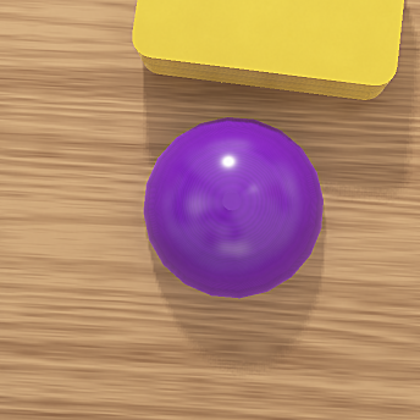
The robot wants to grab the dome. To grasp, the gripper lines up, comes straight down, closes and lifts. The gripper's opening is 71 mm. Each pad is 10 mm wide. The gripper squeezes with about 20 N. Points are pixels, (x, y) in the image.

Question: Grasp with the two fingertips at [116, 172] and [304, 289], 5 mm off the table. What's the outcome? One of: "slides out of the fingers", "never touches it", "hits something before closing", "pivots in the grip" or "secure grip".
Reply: secure grip
